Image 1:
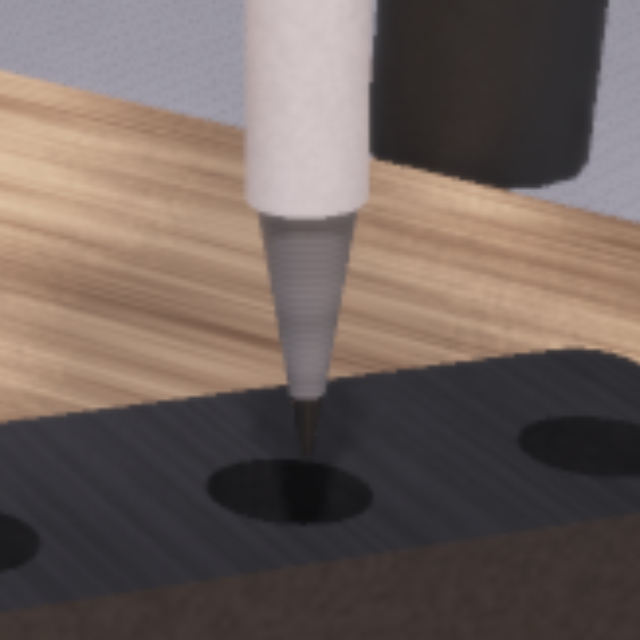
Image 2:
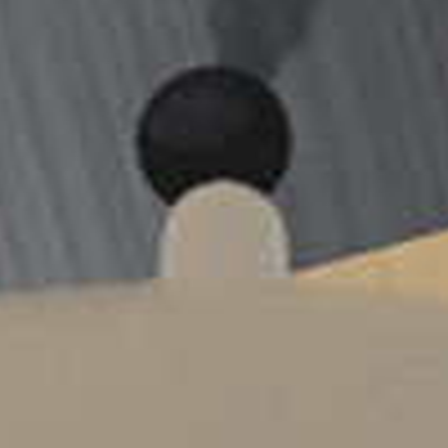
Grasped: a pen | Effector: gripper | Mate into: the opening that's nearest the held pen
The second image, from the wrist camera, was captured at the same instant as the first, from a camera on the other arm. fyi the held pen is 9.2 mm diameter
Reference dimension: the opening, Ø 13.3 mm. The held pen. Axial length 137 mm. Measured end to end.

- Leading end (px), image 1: [307, 454]
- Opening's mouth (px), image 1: [289, 491]
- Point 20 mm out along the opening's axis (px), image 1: [310, 250]
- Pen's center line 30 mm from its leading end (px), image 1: [307, 79]
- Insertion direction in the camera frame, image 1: [-0.04, 0.88, 0.47]
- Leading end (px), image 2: [223, 182]
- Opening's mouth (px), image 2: [214, 142]
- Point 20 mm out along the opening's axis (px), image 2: [234, 196]
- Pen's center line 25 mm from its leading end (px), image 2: [223, 256]
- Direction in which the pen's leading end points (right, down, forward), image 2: [0.00, -0.26, 0.96]
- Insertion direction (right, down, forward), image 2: [-0.08, -0.27, 0.96]
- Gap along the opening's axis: 0.0041 m
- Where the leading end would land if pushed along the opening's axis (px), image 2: [219, 171]
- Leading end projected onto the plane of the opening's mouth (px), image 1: [302, 503]

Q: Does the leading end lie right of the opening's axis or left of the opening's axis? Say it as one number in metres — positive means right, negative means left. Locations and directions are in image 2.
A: 0.0005

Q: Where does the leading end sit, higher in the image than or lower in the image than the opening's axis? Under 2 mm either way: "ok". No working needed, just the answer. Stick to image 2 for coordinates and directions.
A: Lower

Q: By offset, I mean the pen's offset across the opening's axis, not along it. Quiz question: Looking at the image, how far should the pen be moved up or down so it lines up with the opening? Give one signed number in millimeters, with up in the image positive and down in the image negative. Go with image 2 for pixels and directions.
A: +2.5 mm

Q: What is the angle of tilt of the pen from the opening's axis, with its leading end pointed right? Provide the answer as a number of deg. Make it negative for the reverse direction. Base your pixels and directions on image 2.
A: 4.7

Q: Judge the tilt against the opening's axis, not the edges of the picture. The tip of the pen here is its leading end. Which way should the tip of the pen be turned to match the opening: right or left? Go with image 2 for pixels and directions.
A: Left
